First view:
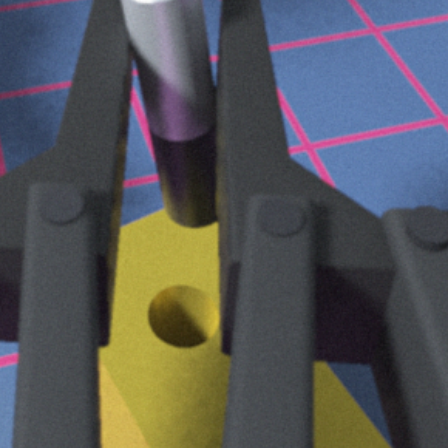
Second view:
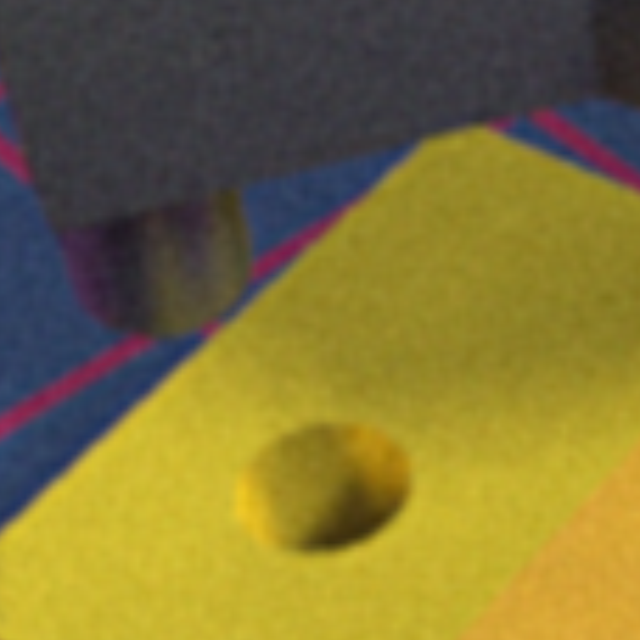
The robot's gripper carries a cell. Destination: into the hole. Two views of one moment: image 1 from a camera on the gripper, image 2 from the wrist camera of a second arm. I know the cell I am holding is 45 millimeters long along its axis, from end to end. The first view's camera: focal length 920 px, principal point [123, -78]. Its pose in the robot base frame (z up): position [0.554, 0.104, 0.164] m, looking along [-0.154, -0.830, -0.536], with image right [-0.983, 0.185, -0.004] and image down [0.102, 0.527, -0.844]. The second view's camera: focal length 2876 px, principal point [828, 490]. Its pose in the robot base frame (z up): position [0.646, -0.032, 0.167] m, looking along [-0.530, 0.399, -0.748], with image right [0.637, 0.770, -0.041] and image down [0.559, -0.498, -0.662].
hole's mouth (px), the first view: [182, 315]
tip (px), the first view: [197, 202]
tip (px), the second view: [163, 271]
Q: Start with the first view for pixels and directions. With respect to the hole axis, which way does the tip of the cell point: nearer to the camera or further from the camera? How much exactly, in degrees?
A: further, 1 degree
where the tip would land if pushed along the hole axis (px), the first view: [192, 286]
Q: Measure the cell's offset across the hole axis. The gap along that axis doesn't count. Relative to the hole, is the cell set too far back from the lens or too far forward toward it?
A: Too far back from the lens, 6 mm.
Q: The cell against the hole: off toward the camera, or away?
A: away
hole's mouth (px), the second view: [324, 487]
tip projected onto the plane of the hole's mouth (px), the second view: [232, 501]
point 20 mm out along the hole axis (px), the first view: [186, 233]
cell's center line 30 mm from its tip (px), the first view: [172, 55]
